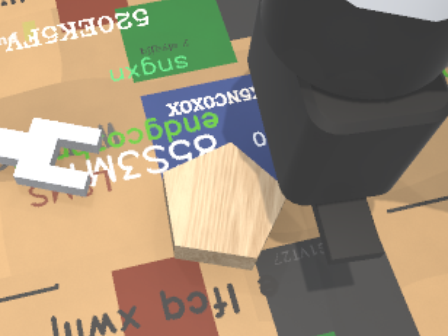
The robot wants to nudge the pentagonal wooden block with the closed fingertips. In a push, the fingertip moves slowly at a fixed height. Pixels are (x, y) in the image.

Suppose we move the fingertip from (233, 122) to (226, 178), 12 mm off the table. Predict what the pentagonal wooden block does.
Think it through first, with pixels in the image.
In the image, it goes mostly down.
The center of mass is at (221, 208).
The push's line passes through the center of mass.
Pushing down, through the center of mass, slides it with almost no turn.
Answer: It slides along with almost no turn.
